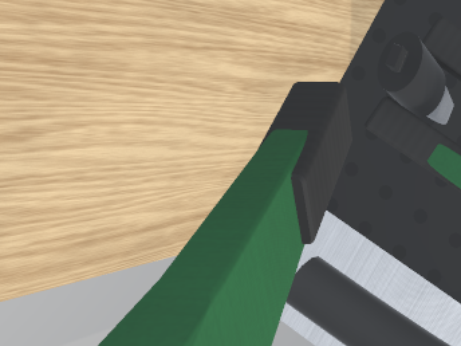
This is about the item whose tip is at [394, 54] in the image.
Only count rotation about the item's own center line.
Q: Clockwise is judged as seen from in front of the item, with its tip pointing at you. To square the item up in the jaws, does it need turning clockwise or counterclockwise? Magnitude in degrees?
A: Clockwise, 13 degrees
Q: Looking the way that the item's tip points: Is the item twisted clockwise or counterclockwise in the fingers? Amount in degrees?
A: Clockwise, 13 degrees
